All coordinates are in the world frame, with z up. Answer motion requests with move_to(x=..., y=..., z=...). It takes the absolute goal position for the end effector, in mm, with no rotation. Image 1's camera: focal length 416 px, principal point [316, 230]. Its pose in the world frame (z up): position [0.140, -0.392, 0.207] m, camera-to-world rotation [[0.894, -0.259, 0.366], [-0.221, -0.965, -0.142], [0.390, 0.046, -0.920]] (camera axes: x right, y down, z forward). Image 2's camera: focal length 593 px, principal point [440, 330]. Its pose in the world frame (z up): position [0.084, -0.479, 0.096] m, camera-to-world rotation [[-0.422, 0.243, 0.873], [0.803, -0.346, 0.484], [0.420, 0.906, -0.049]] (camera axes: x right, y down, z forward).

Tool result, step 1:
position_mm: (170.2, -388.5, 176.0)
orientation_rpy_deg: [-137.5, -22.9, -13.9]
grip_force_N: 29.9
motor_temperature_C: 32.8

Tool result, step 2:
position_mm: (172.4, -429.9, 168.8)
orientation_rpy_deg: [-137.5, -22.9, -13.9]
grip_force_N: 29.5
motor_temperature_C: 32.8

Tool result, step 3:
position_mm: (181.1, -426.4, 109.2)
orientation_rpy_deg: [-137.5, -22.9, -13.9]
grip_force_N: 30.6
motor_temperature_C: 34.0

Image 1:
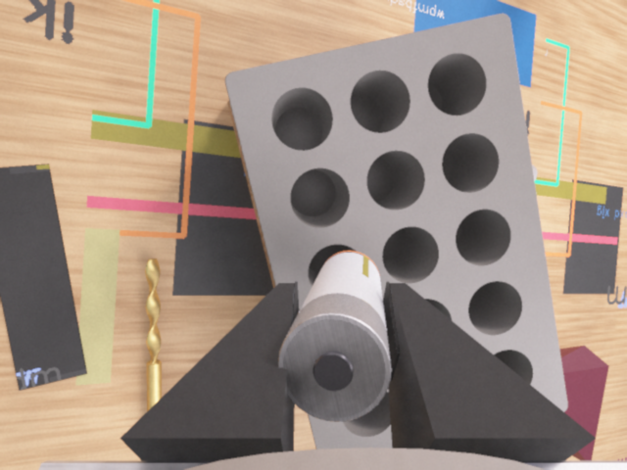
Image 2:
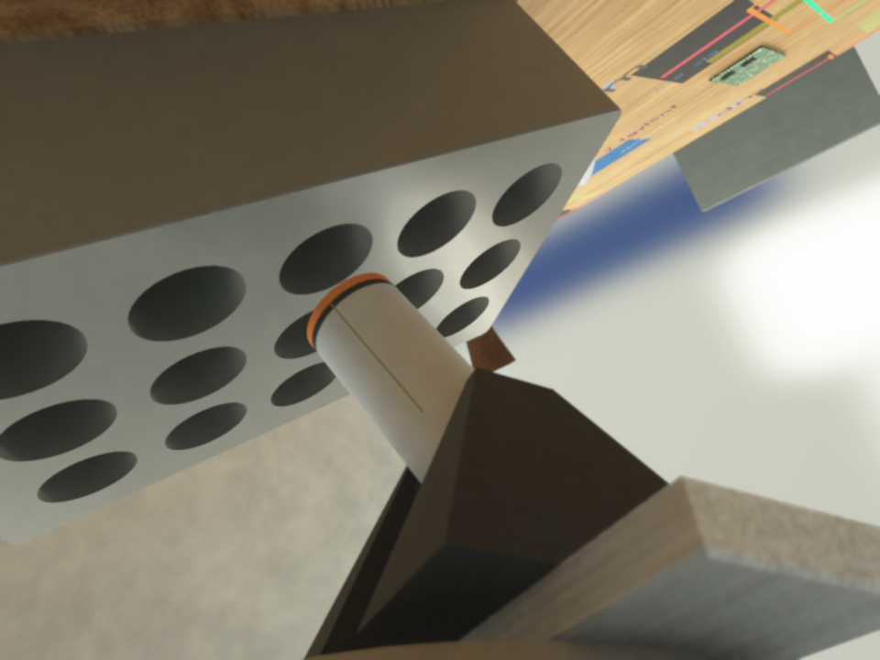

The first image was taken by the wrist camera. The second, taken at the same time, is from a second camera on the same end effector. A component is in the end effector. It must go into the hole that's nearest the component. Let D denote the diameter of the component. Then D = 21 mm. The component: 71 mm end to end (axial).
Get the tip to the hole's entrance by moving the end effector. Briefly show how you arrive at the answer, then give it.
Now at (181.1, -426.4, 109.2)
Move by (1.1, 0.5, -12.1)
x: 181.1 + 1.1 = 182.2
y: -426.4 + 0.5 = -425.9
z: 109.2 - 12.1 = 97.1
Answer: move_to(x=182.2, y=-425.9, z=97.1)
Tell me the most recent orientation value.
[-137.5, -22.9, -13.9]
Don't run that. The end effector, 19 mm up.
move_to(x=181.1, y=-426.4, z=128.2)
